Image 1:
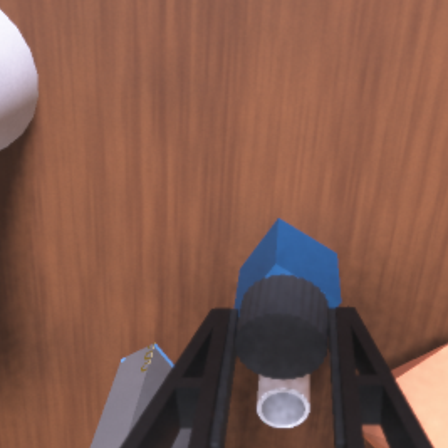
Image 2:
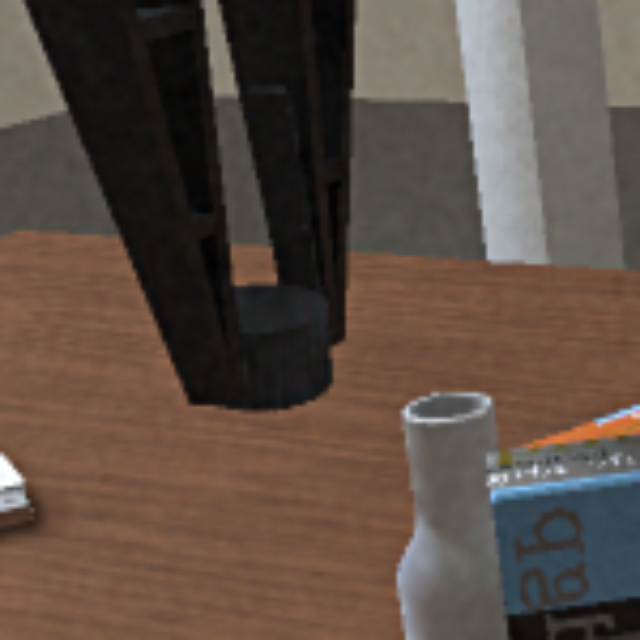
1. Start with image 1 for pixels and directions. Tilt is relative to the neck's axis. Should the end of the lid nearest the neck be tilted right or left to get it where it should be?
left
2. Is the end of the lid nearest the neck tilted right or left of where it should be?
right
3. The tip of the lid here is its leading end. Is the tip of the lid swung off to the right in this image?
Yes.
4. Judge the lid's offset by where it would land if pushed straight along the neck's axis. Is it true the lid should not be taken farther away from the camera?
No
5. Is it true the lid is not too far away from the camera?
Yes
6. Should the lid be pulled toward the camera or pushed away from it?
pushed
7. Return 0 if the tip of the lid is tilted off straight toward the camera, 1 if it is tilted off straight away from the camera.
0
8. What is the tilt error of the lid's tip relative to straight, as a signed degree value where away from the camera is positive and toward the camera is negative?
-8°
